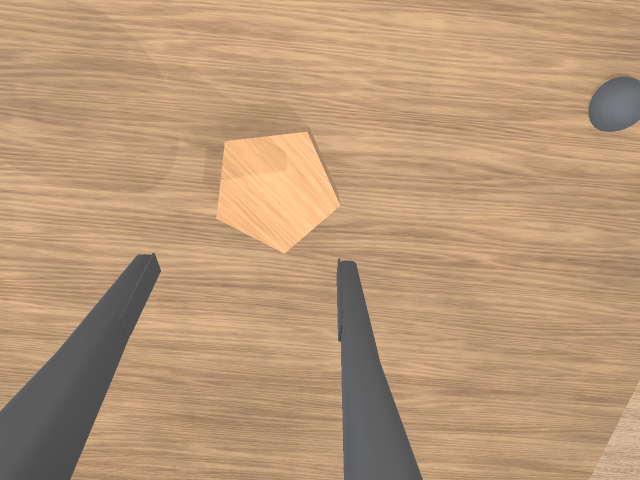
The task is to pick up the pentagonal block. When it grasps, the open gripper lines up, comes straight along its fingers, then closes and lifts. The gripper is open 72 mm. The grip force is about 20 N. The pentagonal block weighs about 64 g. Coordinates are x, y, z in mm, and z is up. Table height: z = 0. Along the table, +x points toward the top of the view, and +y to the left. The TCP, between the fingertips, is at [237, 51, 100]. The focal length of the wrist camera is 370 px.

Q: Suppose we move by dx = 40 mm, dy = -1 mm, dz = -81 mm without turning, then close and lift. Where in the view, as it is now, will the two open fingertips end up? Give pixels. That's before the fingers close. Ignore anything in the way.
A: [208, 137] and [334, 141]

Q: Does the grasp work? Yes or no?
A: Yes
